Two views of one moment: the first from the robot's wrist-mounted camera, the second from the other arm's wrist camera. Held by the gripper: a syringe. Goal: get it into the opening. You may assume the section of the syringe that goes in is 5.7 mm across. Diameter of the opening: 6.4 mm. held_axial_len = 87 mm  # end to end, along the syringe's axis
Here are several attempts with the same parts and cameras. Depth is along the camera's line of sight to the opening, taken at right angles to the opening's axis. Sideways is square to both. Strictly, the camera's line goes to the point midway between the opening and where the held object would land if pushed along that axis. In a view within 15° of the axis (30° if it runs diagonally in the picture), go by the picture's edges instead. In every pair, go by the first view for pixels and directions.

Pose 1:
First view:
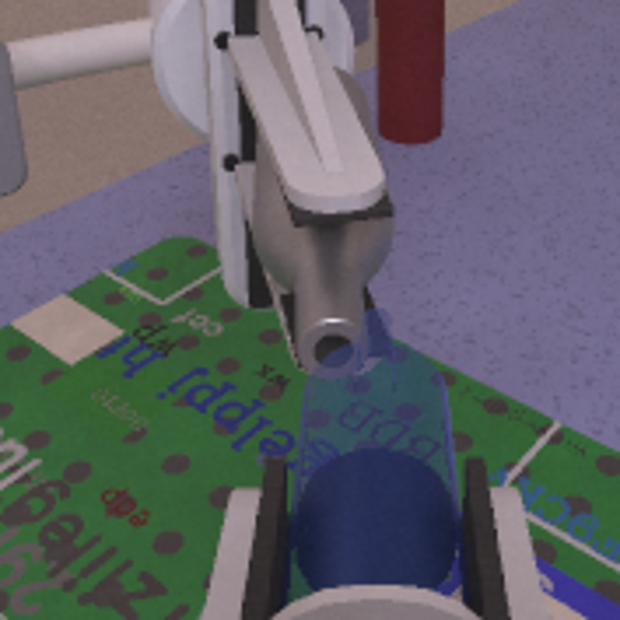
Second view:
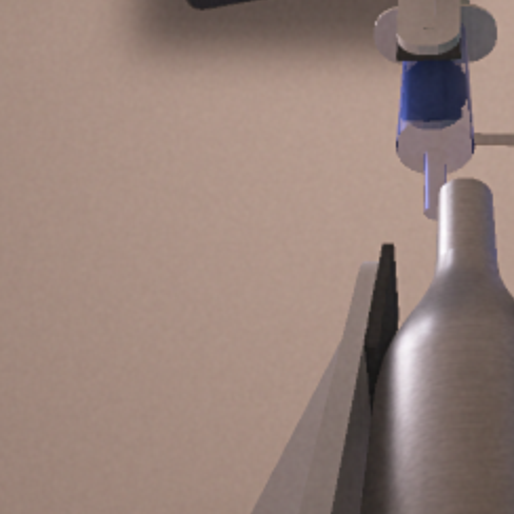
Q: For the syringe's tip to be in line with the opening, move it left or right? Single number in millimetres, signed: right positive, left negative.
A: -7.1
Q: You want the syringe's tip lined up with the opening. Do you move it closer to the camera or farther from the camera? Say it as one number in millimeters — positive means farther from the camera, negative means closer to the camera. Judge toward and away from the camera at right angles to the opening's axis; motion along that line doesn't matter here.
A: 6.1
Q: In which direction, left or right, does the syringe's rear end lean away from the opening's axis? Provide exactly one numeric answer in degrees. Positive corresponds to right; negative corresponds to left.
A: -5
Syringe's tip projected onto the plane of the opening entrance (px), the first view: [374, 312]
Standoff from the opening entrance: 2.1 mm

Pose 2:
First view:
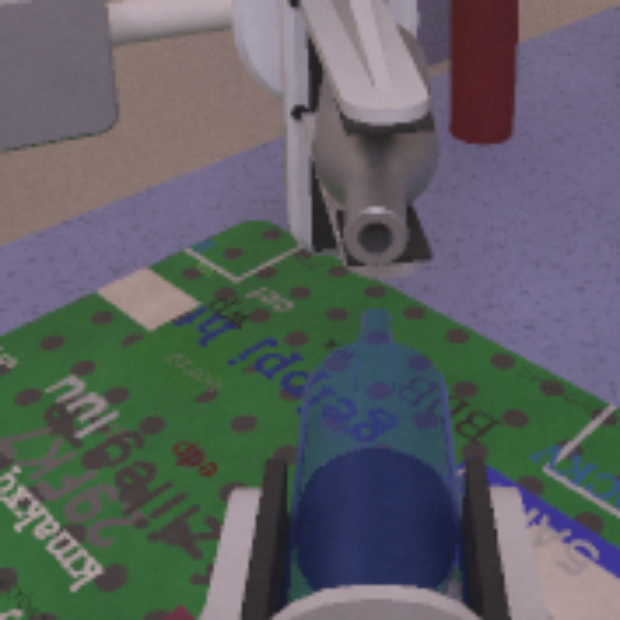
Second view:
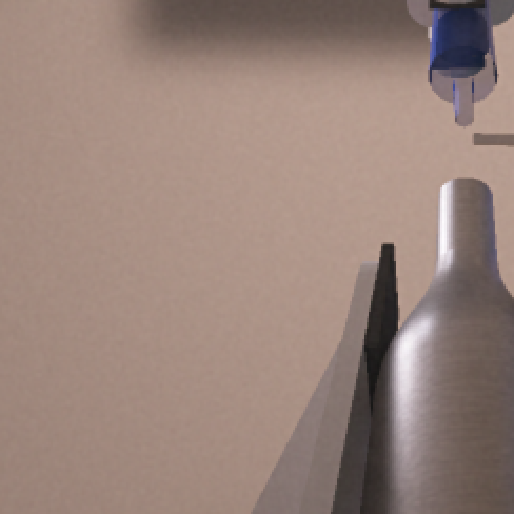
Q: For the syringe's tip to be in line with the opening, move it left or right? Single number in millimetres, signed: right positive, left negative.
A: 0.0
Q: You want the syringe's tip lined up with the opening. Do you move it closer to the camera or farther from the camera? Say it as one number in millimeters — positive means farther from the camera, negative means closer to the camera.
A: 0.0
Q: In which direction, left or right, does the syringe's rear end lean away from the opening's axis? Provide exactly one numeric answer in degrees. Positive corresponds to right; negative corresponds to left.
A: 0
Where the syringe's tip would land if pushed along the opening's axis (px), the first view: [375, 238]
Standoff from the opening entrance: 27.4 mm

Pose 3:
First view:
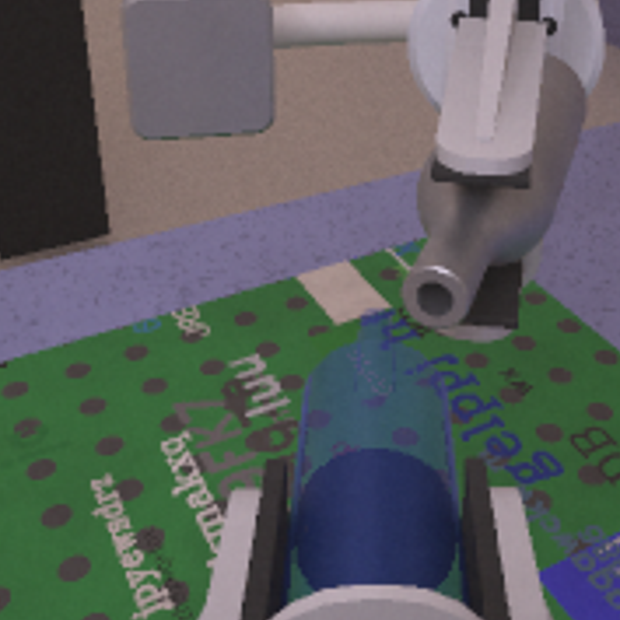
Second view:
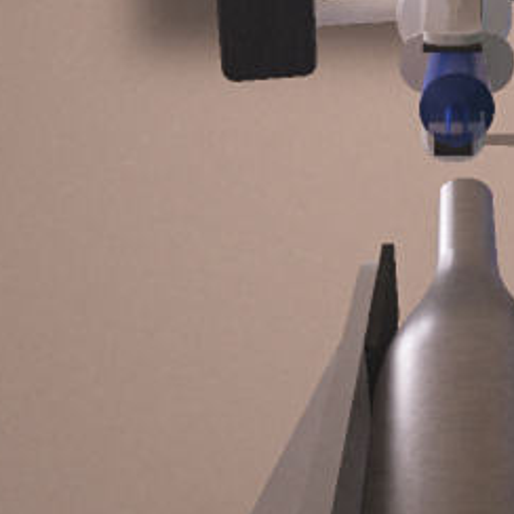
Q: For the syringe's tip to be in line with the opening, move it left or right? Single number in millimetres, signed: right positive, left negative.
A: 6.6
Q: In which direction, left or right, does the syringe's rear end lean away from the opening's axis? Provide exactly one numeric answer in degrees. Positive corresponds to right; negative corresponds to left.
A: 16
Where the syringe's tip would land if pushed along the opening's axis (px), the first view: [396, 283]
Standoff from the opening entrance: 11.8 mm
